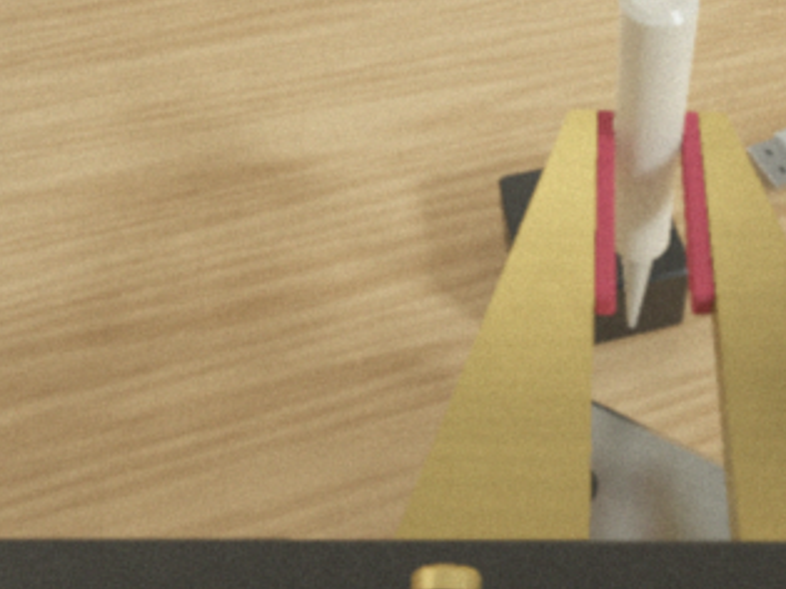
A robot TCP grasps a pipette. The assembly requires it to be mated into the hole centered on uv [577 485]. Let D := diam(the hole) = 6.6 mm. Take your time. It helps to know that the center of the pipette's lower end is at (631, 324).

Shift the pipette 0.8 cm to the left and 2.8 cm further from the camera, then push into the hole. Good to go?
No. That move goes the wrong way. Swing the pipette's top 4° further from the camera, pivoting on its bottom. Move the pipette 0.8 cm to the left and 2.8 cm nearer to the camera. Then slide it straight in.
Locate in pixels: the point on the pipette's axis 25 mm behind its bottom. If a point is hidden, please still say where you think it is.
(637, 251)
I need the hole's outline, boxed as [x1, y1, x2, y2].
[556, 464, 598, 507]
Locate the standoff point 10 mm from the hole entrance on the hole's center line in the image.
(577, 458)
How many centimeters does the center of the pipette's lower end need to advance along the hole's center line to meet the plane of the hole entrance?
0.2 cm
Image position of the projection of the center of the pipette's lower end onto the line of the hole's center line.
(577, 480)
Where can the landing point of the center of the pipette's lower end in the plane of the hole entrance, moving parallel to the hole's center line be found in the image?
(631, 329)
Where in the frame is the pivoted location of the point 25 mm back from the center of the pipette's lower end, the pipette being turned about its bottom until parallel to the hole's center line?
(638, 241)
